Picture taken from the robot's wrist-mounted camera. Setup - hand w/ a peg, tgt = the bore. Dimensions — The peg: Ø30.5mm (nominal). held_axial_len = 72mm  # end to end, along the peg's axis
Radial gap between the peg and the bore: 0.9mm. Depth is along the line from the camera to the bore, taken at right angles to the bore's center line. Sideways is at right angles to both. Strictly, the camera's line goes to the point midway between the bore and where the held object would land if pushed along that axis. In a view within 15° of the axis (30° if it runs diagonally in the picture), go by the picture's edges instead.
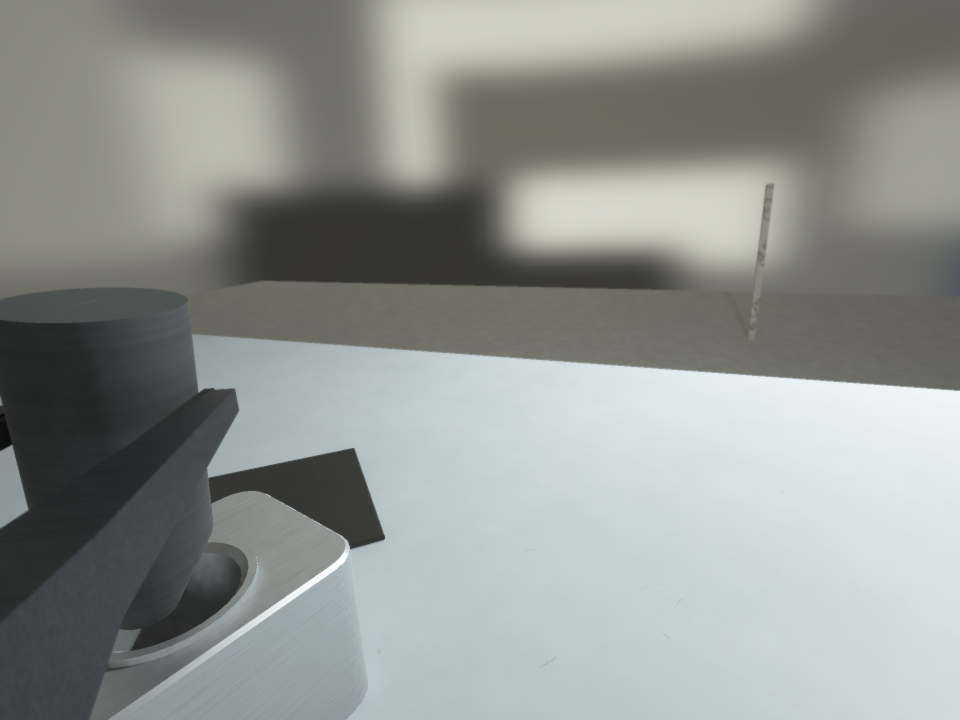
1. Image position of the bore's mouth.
(168, 589)

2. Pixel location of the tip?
(146, 606)

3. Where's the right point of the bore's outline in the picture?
(237, 559)

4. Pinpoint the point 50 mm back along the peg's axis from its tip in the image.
(112, 409)

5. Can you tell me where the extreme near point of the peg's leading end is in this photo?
(150, 625)

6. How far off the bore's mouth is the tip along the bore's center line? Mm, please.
2.2 mm

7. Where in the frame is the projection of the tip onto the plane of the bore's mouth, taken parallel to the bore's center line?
(148, 613)

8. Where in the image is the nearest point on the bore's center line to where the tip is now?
(166, 582)

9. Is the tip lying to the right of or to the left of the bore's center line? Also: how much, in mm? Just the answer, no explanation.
left, 4.9 mm

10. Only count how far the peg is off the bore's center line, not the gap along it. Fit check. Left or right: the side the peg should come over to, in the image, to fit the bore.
Right

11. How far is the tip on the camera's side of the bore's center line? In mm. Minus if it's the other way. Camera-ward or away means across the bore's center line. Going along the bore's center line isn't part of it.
6.0

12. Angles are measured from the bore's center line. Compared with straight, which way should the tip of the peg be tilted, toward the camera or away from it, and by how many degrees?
Toward the camera, 5°

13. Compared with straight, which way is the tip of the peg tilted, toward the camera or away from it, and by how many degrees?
Away from the camera, 5°

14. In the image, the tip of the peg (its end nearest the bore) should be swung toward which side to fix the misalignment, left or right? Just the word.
right

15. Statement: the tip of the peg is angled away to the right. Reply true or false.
false
